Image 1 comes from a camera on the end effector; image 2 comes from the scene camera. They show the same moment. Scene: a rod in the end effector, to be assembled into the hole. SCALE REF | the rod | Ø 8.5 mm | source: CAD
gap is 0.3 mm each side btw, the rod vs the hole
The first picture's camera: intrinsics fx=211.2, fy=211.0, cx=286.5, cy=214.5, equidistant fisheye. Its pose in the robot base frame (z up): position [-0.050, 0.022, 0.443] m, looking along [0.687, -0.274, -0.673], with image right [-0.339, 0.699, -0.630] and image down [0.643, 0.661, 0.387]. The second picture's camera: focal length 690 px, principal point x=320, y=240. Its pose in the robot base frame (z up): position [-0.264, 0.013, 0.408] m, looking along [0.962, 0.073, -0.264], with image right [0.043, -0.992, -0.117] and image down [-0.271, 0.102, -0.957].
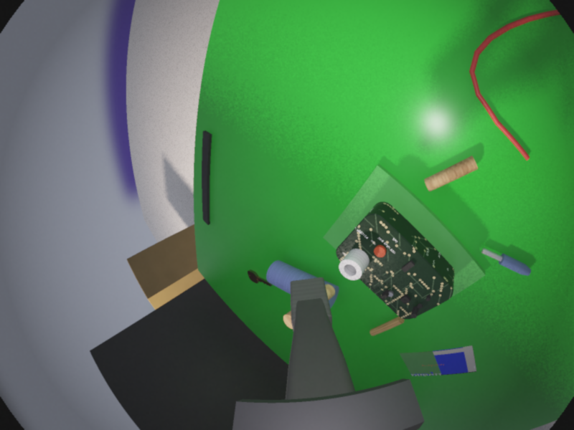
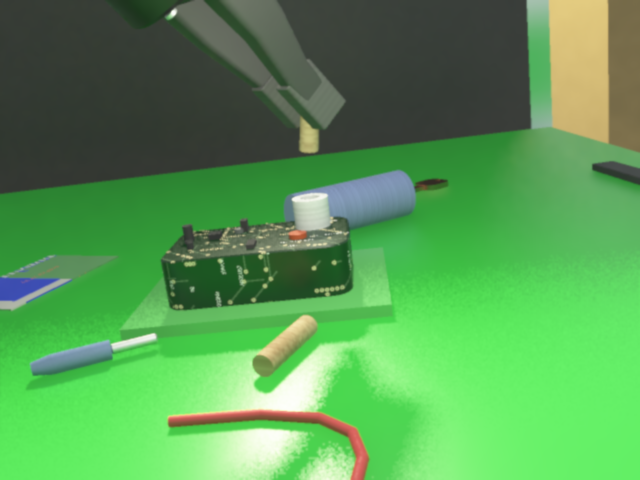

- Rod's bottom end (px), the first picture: x=329, y=290
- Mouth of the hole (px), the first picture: x=350, y=270
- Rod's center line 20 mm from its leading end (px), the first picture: x=308, y=307
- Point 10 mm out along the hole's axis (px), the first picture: x=343, y=279
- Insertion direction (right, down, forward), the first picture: [0.63, -0.39, 0.67]
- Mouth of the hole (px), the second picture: x=309, y=197
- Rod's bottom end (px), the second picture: x=308, y=150
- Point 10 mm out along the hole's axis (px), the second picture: x=307, y=176
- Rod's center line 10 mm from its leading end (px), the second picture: x=309, y=128
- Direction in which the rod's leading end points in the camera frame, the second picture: [-0.02, 0.91, 0.41]
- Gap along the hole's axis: 2.14 cm
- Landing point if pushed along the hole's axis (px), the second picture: x=314, y=195
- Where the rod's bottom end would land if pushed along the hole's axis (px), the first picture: x=345, y=270

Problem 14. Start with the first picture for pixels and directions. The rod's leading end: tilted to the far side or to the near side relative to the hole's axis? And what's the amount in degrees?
10° to the far side

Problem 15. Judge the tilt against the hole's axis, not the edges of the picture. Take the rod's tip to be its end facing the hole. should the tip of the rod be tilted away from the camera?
no

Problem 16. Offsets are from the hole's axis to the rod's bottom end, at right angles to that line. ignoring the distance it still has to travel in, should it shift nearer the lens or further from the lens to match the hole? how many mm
nearer the lens, 2.8 mm

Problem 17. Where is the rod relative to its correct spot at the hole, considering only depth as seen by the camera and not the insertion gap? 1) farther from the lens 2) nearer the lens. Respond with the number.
1

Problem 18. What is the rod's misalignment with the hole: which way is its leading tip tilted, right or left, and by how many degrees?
Right, 7 degrees

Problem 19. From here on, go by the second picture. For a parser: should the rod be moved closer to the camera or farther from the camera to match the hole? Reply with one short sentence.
It should be moved closer to the camera.
